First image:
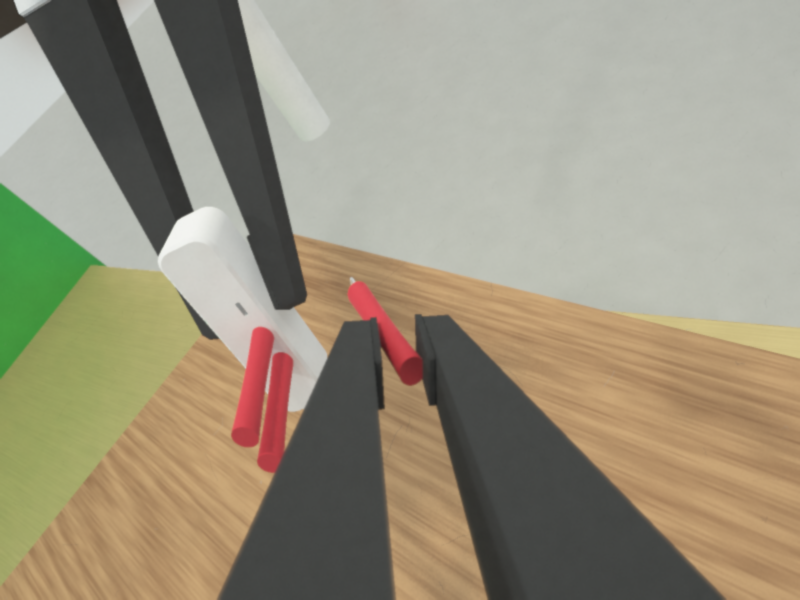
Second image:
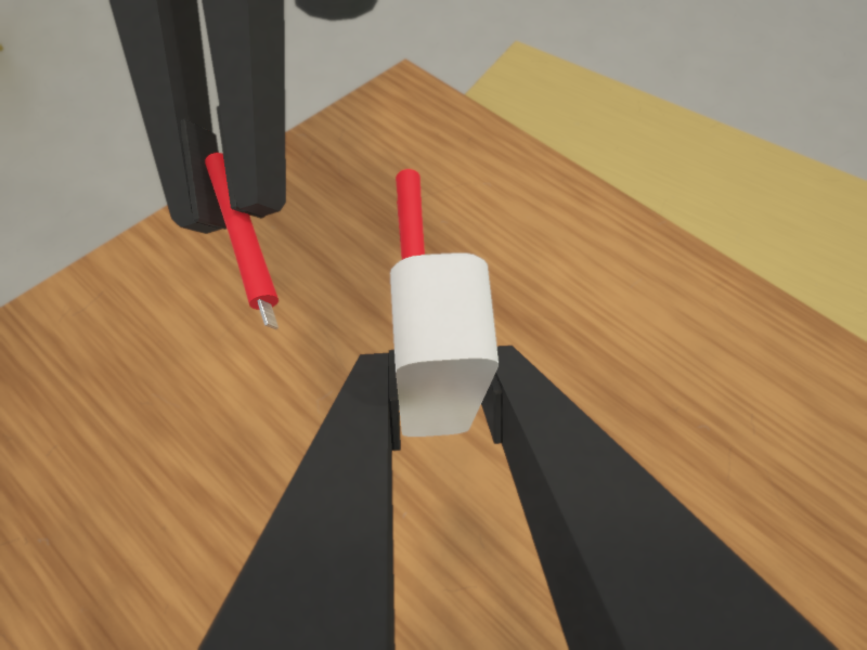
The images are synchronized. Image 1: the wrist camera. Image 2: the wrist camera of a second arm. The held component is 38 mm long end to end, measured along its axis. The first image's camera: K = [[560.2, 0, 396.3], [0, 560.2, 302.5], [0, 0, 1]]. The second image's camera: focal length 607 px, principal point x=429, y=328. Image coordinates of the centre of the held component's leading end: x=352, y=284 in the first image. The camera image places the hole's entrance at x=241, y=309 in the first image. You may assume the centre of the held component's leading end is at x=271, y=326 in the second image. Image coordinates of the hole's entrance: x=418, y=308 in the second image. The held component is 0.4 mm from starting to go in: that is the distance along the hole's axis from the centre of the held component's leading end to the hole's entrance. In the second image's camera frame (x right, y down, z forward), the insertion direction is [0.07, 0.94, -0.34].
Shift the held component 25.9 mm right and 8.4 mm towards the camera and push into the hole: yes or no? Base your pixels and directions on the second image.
No. Swing the held component's rear end 17 deg right and 3 deg towards the camera, pivoting on its tip. Turn it 20 deg counterclockwise, as seen from its rear end. Then make that move, and guide it straight in.
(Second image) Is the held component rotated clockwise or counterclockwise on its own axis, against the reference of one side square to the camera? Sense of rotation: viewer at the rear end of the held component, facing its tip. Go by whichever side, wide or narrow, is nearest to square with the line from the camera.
Clockwise
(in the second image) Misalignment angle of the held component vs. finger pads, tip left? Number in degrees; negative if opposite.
-16
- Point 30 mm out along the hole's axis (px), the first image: x=220, y=398
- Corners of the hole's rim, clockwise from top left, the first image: x=234, y=303, x=238, y=301, x=249, y=314, x=244, y=316
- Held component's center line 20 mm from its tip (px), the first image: x=379, y=324
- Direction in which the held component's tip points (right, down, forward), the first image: [-0.35, -0.44, 0.83]
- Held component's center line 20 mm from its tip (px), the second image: x=243, y=236
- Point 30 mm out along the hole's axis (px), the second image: x=408, y=163
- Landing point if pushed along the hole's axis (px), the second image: x=271, y=328
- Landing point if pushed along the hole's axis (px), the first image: x=352, y=283
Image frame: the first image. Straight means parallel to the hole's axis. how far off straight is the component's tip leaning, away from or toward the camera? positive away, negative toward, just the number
+10°
